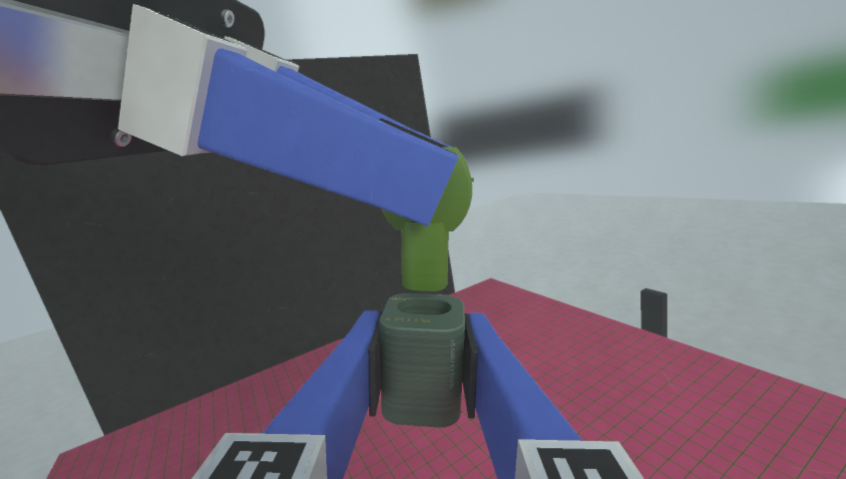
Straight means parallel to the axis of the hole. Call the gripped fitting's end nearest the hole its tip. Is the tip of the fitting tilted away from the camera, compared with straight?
Yes

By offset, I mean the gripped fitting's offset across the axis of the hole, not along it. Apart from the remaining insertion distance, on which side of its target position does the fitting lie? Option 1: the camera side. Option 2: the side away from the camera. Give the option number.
2

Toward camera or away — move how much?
5.8 mm toward the camera.

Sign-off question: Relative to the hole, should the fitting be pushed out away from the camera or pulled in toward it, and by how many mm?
In toward the camera, 5.8 mm
